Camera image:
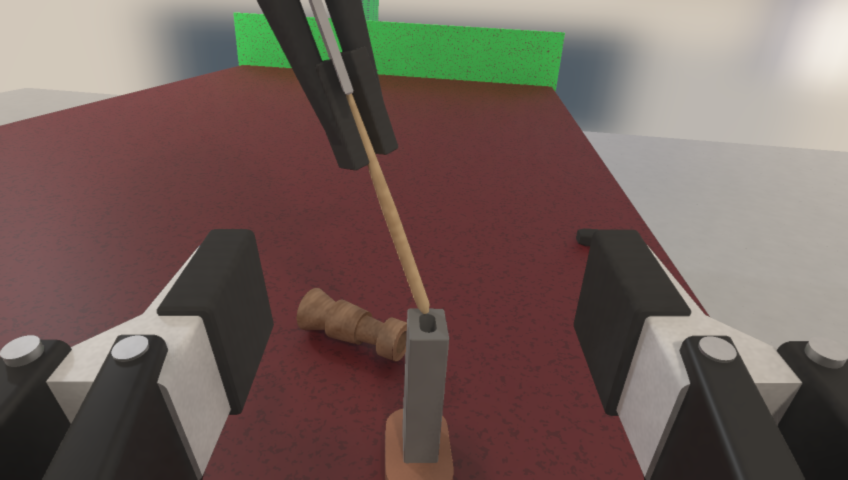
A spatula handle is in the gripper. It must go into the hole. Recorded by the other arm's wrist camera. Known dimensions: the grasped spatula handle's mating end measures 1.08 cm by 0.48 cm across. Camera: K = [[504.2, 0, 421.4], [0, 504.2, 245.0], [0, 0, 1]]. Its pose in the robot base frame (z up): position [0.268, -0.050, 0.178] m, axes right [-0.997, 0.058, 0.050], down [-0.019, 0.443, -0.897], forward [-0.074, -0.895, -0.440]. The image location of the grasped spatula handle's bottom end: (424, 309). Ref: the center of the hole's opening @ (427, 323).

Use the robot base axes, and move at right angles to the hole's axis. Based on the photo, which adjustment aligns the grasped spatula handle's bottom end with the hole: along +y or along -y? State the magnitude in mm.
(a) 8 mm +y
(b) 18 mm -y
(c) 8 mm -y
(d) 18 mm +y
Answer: a

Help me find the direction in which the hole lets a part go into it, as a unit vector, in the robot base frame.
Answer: [0.00, 0.00, -1.00]

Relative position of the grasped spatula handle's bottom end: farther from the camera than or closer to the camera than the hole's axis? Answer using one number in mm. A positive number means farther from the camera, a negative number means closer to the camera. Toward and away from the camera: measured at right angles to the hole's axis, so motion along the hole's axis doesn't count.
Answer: 8

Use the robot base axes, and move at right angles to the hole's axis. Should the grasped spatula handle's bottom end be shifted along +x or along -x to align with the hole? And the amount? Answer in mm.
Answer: 1 mm -x

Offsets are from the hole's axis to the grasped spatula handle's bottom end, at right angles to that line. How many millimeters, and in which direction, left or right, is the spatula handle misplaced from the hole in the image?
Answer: 2 mm, left

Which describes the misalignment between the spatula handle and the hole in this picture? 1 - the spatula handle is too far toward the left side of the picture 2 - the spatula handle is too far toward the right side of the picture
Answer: 1

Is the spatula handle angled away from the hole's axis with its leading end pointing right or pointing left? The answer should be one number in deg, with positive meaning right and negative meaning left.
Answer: 19

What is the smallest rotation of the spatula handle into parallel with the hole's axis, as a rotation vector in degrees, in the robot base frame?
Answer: [0, -19, 0]

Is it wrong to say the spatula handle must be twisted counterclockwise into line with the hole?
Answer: Yes

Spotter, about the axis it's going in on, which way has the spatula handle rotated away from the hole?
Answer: Counterclockwise

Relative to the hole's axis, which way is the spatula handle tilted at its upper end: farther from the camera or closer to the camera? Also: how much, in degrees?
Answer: 2° closer

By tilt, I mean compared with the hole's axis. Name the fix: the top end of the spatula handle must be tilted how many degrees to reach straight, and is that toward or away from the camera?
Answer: 2 degrees away from the camera

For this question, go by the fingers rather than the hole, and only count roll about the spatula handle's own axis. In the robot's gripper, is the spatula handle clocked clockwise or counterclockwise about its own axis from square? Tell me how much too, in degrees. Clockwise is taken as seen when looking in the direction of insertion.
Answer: 27° clockwise

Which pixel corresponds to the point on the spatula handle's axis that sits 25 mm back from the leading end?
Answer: (405, 255)

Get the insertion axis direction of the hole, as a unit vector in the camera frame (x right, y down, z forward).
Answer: [-0.05, 0.90, 0.44]

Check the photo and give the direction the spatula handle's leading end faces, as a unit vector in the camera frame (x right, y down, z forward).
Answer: [0.29, 0.85, 0.44]

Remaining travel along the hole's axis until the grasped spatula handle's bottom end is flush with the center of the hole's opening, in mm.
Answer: 1 mm

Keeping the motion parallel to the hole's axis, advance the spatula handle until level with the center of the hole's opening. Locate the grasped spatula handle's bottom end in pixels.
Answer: (424, 311)

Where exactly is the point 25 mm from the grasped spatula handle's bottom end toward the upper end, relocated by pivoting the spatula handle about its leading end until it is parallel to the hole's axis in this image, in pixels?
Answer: (428, 252)
